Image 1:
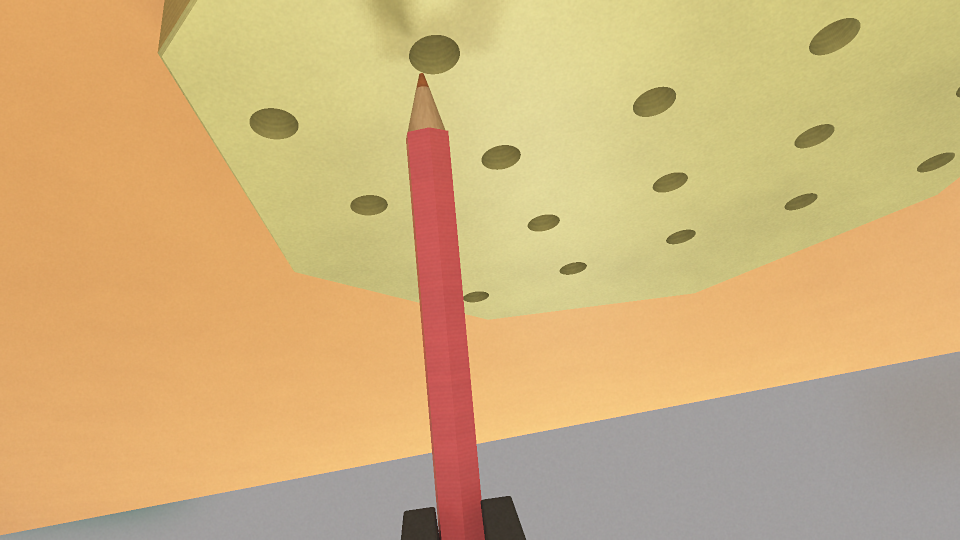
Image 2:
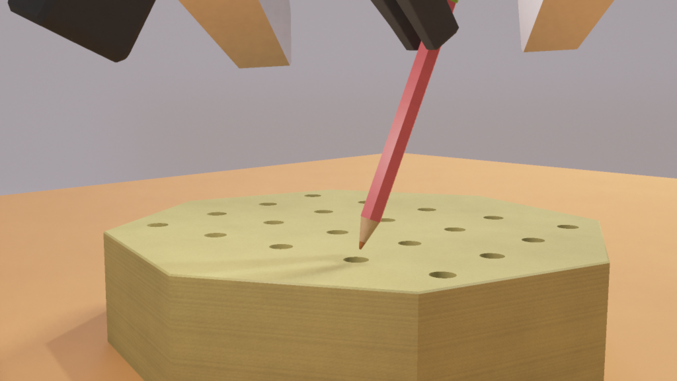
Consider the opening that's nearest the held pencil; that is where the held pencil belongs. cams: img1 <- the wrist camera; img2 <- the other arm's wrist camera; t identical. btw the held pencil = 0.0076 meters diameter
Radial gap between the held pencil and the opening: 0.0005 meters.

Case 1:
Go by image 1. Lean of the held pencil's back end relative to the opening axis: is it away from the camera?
Yes
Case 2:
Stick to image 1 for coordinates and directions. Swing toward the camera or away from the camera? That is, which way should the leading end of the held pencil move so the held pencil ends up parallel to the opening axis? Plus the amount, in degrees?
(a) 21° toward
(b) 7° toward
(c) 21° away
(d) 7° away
c
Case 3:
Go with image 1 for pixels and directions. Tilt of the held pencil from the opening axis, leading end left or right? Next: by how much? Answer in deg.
Right, 3°
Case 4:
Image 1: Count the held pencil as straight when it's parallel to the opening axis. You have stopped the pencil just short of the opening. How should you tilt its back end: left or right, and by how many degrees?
Right, 3°
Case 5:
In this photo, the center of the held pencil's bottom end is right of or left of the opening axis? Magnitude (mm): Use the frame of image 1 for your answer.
Left, 2.6 mm
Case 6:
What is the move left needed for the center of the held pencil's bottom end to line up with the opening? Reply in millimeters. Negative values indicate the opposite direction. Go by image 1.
-2.6
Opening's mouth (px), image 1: (434,55)
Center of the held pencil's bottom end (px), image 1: (421,74)
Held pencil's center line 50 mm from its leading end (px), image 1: (447,378)
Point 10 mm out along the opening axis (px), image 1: (441,100)
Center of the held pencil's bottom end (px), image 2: (359,249)
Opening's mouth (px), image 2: (356,259)
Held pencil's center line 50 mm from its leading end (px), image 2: (409,105)
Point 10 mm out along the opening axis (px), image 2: (356,230)
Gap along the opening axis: 4.0 mm
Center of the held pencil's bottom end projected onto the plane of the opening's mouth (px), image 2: (359,261)
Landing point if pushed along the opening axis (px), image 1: (419,56)
